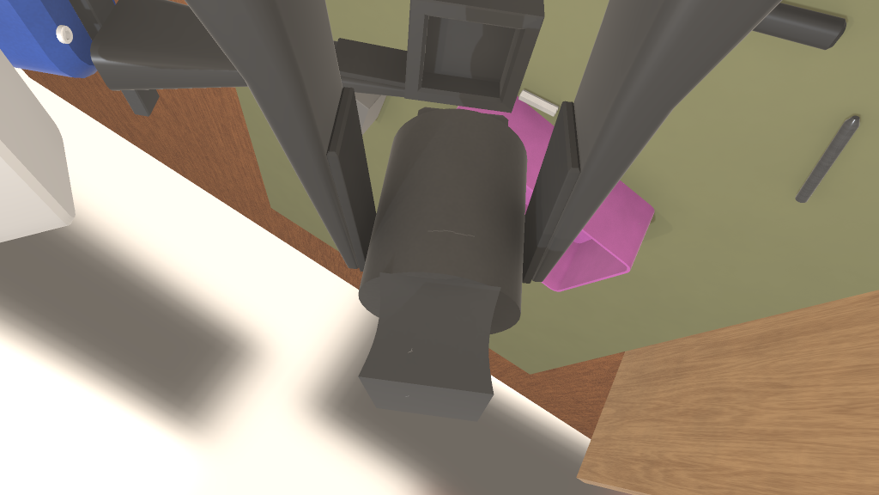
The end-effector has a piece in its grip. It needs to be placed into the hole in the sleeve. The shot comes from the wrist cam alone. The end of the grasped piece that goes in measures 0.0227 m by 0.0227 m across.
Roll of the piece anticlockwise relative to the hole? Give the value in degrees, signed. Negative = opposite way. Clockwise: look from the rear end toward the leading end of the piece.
+5.3
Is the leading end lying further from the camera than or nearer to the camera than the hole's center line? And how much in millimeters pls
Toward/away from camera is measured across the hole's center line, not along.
further, 5.6 mm
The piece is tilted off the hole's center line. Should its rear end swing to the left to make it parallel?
no
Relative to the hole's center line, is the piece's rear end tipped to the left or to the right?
left
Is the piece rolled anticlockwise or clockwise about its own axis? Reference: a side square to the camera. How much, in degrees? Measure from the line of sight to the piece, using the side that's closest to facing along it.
anticlockwise, 1.7 deg
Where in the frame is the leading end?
(461, 137)
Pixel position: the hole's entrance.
(467, 62)
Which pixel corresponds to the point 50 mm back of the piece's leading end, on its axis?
(438, 308)
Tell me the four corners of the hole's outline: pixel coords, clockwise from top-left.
(428, 18), (520, 31), (499, 100), (420, 89)
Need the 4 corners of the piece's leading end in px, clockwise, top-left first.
(425, 107), (503, 115), (493, 165), (425, 157)
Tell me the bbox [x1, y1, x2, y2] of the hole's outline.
[420, 18, 520, 100]
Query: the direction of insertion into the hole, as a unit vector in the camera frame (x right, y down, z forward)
[0.07, -0.88, 0.48]
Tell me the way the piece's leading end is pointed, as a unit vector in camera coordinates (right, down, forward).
[0.12, -0.87, 0.48]
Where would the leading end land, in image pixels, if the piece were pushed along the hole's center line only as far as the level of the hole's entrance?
(465, 78)
